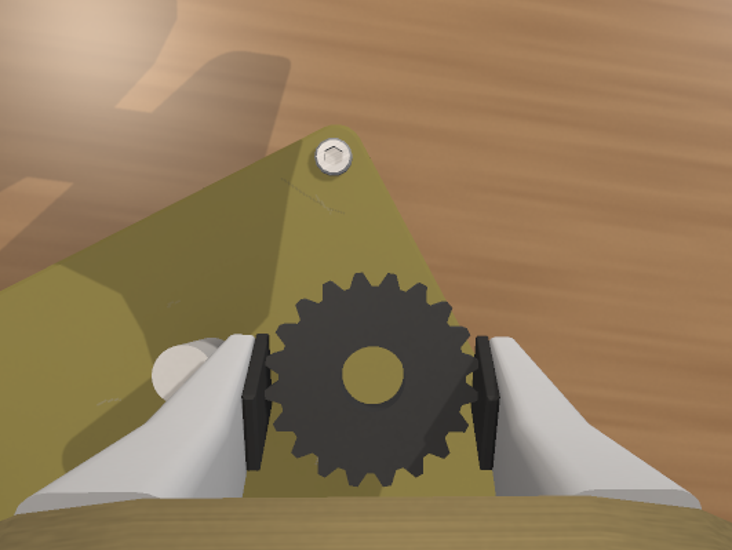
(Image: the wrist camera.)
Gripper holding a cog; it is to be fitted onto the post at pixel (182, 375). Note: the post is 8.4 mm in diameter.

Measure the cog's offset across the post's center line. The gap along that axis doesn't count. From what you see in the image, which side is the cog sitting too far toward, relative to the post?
The right

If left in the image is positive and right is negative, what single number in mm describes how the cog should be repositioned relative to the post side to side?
+26.7 mm
